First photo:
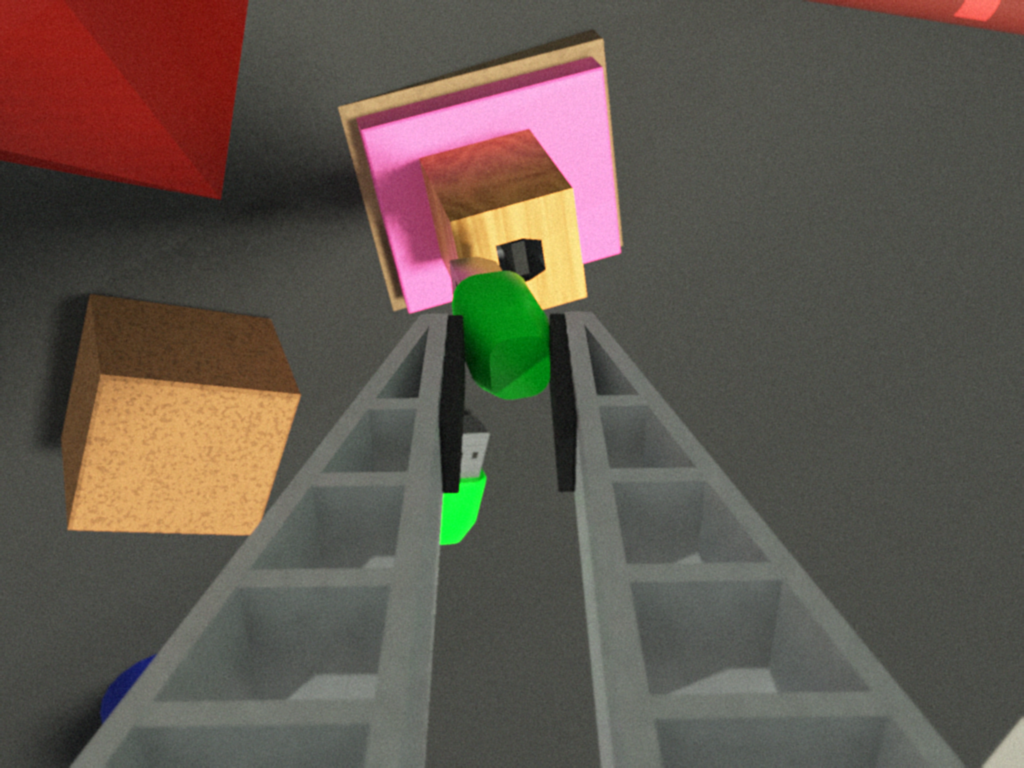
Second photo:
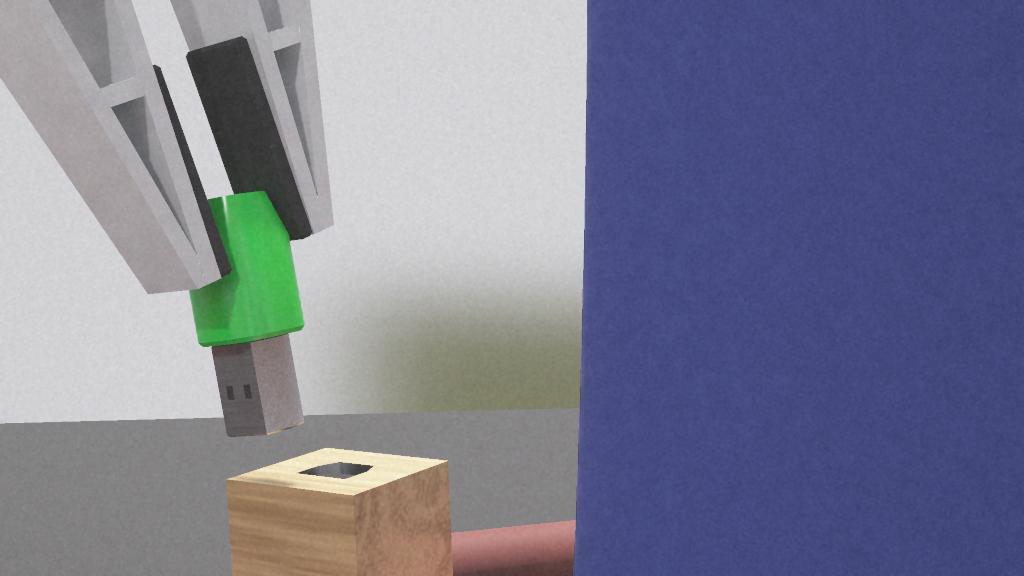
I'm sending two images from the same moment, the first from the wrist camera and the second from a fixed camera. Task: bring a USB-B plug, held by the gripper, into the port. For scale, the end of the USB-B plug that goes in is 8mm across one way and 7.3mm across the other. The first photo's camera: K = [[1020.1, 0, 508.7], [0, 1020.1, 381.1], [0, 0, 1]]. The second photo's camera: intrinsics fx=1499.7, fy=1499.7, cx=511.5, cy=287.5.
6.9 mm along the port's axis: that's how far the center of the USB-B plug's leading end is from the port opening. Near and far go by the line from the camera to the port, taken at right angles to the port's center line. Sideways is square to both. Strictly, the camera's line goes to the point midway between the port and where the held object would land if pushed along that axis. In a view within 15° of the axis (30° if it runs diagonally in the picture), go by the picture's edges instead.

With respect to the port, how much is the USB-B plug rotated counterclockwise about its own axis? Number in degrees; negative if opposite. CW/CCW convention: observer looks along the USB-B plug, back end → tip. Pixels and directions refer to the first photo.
-8

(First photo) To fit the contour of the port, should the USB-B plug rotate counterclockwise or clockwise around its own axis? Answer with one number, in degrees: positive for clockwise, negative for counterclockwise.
-8

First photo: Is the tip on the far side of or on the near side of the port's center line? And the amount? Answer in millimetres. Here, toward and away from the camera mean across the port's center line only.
Near side, 6 mm

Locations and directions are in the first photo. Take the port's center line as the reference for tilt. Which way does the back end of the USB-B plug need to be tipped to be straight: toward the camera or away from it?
The back end needs to be tipped away from the camera.

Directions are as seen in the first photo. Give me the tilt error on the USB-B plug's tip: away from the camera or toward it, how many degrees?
Away from the camera, 8°

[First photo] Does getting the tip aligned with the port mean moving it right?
Yes

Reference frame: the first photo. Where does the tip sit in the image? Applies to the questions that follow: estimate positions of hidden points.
[474, 280]

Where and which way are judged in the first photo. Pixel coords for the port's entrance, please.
[521, 261]

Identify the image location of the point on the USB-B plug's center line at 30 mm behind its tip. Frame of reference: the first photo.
[519, 367]

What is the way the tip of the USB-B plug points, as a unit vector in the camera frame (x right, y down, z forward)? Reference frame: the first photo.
[-0.23, -0.46, 0.86]

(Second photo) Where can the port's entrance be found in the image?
[338, 469]

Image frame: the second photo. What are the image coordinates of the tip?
[269, 430]

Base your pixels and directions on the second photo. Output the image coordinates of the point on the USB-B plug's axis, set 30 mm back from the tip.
[227, 199]

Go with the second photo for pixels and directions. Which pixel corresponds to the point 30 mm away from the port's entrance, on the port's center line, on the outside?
[326, 244]

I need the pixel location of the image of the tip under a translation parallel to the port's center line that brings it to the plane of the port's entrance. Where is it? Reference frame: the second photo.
[272, 482]

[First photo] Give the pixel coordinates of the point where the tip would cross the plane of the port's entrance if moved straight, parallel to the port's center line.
[463, 258]

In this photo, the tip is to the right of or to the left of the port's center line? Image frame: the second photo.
Left
